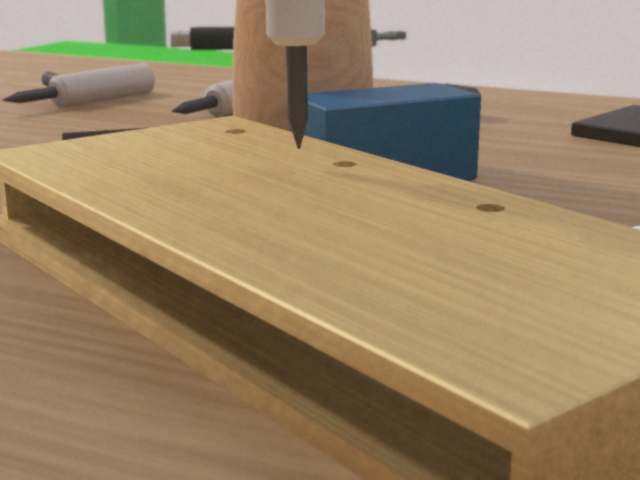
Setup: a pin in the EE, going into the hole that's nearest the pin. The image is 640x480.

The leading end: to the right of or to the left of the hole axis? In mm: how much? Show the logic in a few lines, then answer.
Leading end at (298, 148), hole at (344, 164)
Gap along the axis ≈ 4.3 mm
Pushed straight in, it lands at (299, 167)
Its miss has a component of 45.9 px to the left
Scale that way ≈ 4.42 px/mm
Offset = 45.9 / 4.42 = 10.4 mm
Final answer: 10.4 mm left
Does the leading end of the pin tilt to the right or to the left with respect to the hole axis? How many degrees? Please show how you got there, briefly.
Leading end at (298, 148)
20 mm back along its center line: (296, 58)
If it were straight, that would be at (298, 58)
The difference has a component of 1.8 px to the left
At about 4.59 px/mm, that's 1.8 / 4.59 = 0.4 mm
Its back end leans asin(0.4 / 20) = 1° that way, so its leading end points to the right
Final answer: 1 deg right
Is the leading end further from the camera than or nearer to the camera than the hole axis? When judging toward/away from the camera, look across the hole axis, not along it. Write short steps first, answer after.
Leading end at (298, 148), hole at (344, 164)
Gap along the axis ≈ 4.3 mm
Pushed straight in, it lands at (299, 167)
Its miss has a component of 3.2 px nearer to the camera
Scale that way ≈ 1.08 px/mm
Offset = 3.2 / 1.08 = 3.0 mm
Final answer: Nearer
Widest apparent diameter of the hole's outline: 25 px
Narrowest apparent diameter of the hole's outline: 6 px
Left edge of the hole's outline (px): (332, 164)
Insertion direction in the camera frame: [0.00, 0.95, 0.31]
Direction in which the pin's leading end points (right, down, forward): [0.02, 0.96, 0.29]
